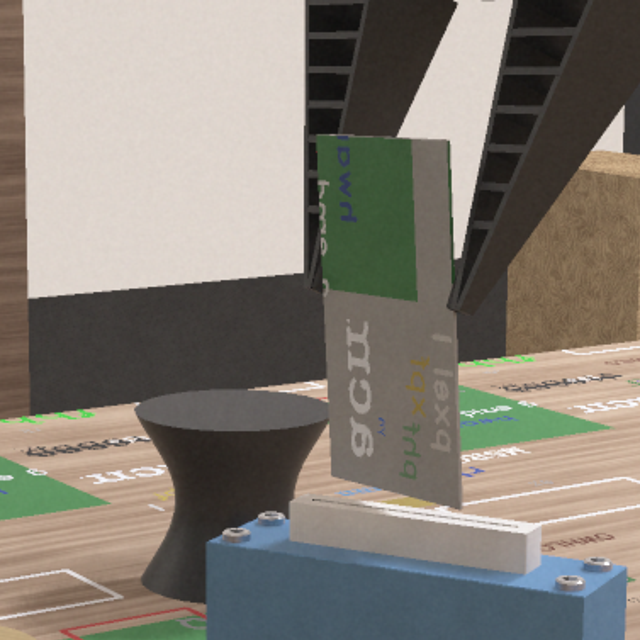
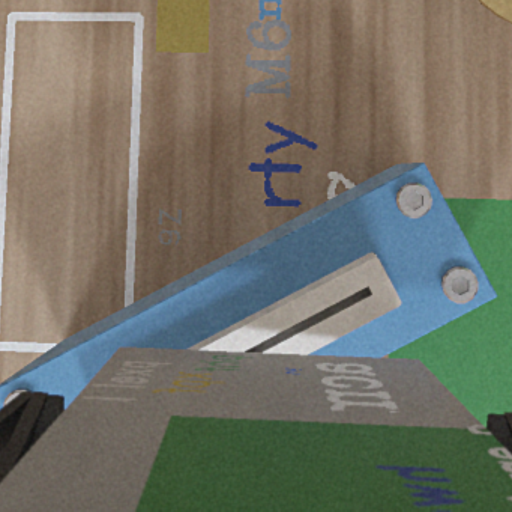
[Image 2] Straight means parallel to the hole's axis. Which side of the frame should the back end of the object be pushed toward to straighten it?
Left
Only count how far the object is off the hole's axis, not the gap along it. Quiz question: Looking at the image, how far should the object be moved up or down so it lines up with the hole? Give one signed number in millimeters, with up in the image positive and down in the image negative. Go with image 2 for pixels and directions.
-1.6 mm
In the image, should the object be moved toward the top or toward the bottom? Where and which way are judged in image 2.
Bottom
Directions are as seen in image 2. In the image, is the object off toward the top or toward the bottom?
Top
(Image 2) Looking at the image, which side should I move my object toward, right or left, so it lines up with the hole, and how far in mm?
Left, 5.5 mm
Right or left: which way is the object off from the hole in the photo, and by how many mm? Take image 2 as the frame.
Right, 5.5 mm
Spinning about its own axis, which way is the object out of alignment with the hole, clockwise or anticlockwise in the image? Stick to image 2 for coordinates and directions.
It's out clockwise.
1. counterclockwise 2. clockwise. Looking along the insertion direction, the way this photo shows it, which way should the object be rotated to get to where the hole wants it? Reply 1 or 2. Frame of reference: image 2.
1
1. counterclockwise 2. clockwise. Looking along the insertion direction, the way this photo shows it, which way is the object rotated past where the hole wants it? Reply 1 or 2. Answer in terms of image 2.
2
